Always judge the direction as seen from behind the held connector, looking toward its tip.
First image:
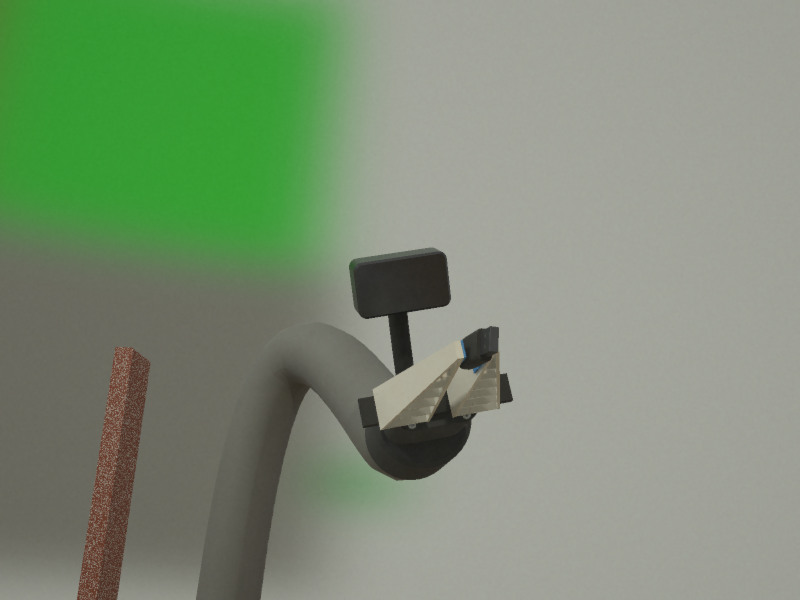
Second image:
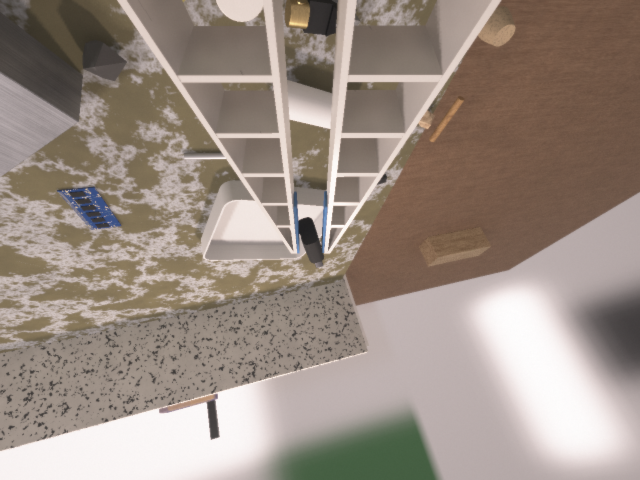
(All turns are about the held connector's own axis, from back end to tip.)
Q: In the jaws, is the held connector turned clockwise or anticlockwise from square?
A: anticlockwise
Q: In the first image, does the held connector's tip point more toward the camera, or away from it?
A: toward
